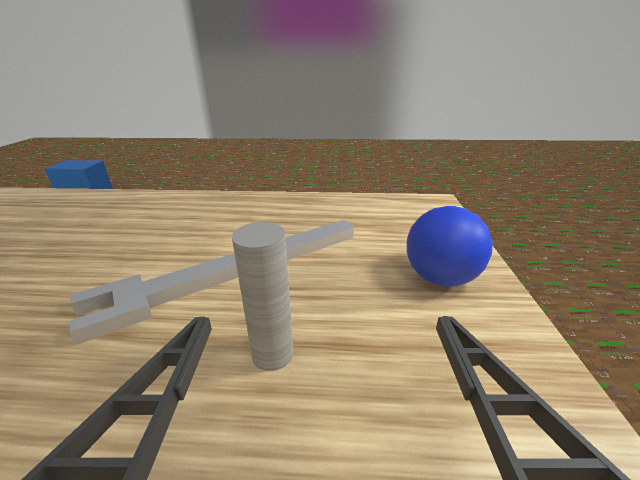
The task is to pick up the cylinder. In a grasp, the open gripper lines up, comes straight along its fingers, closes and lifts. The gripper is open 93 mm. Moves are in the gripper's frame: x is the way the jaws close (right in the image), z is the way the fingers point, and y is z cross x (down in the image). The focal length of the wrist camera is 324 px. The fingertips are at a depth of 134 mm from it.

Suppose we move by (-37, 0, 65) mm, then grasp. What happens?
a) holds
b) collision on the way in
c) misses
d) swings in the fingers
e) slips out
a

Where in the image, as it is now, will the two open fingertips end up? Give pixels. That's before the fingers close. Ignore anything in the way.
(180, 243) and (338, 242)

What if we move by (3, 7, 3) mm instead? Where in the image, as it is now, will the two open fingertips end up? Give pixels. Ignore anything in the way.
(222, 328) and (438, 328)

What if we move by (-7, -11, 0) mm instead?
(188, 303) and (423, 302)
